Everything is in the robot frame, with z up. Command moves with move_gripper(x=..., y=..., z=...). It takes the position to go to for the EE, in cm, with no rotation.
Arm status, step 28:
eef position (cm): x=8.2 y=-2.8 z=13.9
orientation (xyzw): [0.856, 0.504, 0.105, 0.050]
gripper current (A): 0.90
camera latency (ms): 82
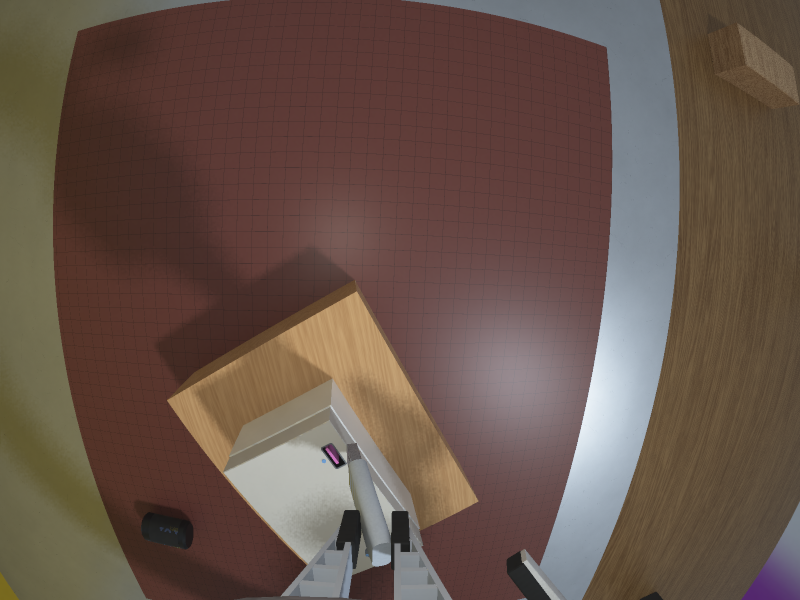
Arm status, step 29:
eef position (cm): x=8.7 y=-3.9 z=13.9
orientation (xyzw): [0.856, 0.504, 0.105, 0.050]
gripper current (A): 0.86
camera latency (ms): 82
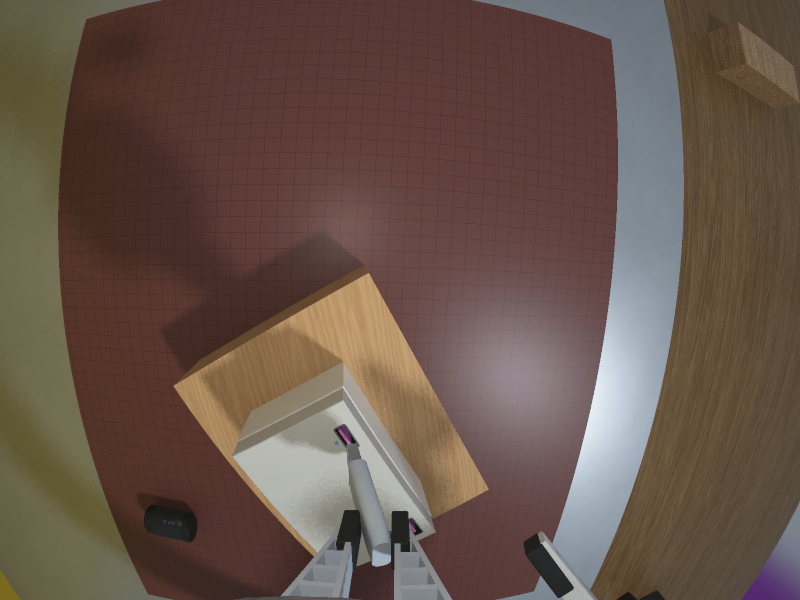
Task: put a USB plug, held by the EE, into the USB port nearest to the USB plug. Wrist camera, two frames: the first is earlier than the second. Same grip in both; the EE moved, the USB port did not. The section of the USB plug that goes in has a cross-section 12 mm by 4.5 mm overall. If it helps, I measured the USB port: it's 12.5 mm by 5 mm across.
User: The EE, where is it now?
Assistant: x=8.7 y=-3.9 z=13.9
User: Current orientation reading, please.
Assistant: [0.856, 0.504, 0.105, 0.050]
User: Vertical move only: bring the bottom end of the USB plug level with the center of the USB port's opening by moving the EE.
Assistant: move_gripper(x=8.7, y=-3.9, z=13.2)
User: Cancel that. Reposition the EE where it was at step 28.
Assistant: move_gripper(x=8.2, y=-2.8, z=13.9)
